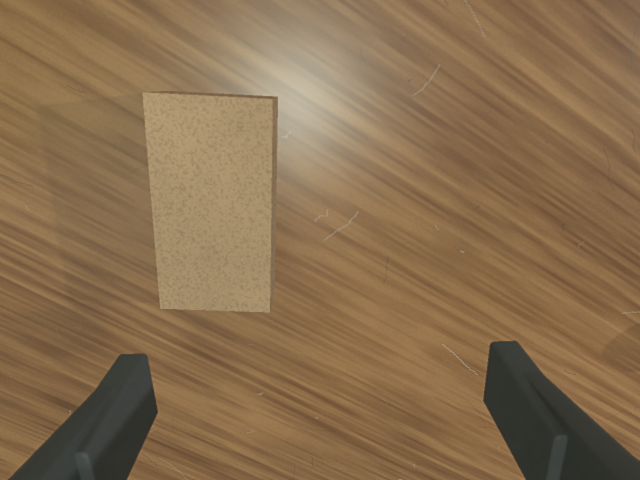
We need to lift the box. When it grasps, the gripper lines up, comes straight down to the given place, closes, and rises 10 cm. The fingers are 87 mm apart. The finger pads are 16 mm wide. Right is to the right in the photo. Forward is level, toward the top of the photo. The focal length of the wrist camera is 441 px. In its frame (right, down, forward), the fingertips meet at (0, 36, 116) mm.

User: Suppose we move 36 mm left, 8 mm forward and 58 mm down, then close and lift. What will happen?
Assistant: It's held firmly, and lifts cleanly.

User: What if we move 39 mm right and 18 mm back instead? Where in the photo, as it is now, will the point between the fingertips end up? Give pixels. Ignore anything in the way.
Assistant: (460, 430)

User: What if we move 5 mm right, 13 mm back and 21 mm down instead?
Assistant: (333, 369)

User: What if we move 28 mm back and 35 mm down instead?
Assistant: (318, 382)

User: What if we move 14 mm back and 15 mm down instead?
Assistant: (319, 384)
